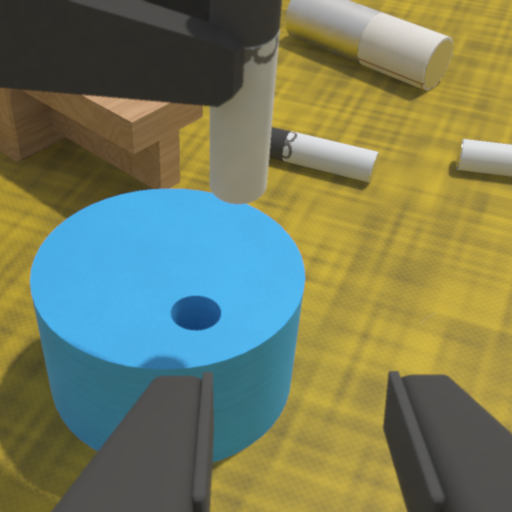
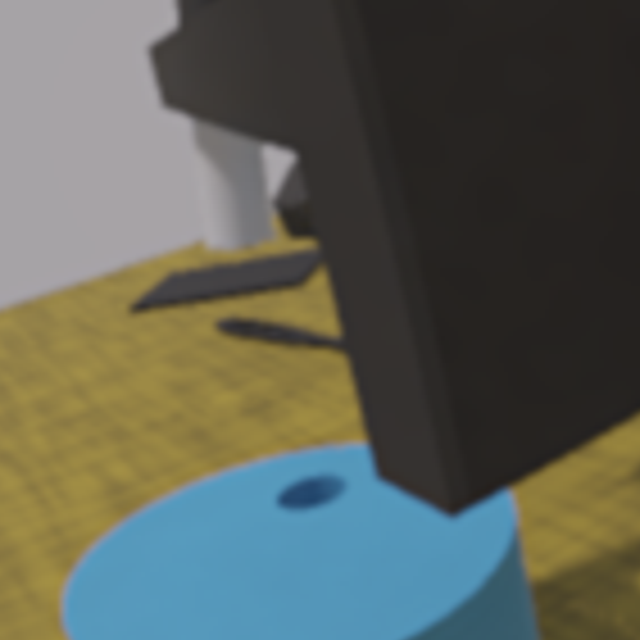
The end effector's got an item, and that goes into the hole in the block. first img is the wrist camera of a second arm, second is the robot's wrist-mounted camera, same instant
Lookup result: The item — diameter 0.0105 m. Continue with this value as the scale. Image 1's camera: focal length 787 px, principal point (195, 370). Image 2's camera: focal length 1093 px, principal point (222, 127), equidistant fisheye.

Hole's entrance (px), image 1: (195, 312)
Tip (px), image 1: (237, 185)
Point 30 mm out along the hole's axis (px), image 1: (196, 202)
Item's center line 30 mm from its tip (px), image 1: (244, 38)
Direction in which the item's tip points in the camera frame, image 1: [0.01, 0.54, 0.84]
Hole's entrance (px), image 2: (311, 492)
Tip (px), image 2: (241, 244)
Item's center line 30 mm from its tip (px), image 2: (215, 52)
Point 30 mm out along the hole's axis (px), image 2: (264, 314)
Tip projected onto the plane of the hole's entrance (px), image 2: (300, 467)
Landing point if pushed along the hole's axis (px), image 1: (230, 334)
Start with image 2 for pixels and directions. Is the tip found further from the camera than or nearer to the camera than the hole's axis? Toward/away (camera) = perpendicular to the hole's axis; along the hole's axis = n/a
Further
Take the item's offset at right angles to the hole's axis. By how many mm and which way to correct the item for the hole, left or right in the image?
0.7 mm right
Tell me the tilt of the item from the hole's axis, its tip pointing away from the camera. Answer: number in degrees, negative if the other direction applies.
-6.2
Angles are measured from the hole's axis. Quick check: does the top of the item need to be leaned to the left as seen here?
Yes.
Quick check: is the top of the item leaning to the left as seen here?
No.
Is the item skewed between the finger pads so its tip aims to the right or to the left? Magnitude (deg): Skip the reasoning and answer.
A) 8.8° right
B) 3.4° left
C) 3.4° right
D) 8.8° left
D
